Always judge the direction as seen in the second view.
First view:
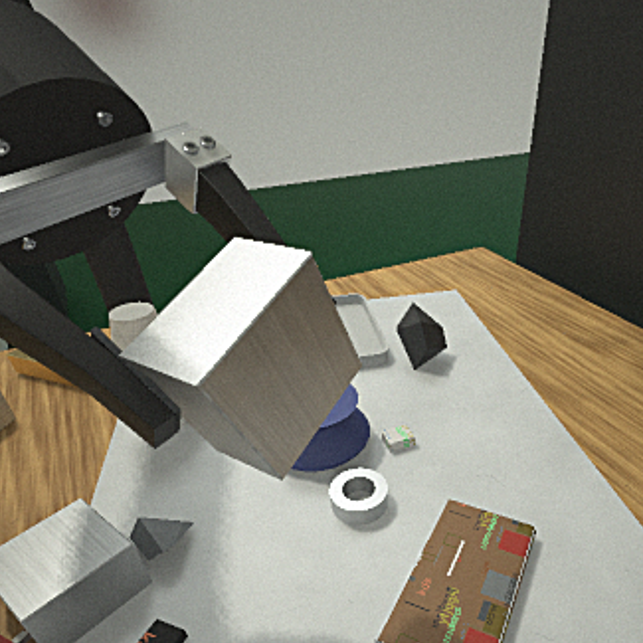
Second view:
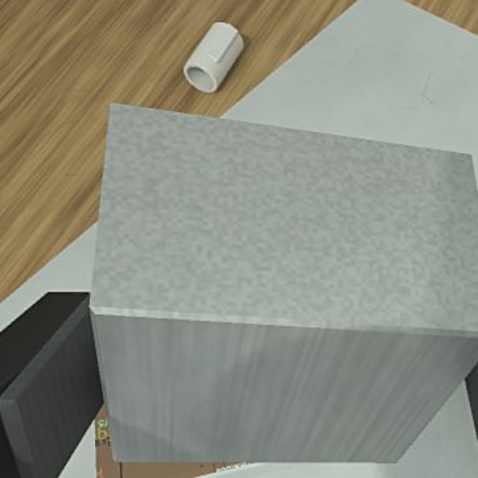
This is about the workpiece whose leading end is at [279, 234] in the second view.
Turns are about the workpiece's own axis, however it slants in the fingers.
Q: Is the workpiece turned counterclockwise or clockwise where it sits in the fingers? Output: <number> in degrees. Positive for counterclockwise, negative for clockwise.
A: -15
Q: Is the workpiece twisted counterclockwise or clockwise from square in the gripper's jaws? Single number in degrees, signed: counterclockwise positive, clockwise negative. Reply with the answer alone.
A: -15
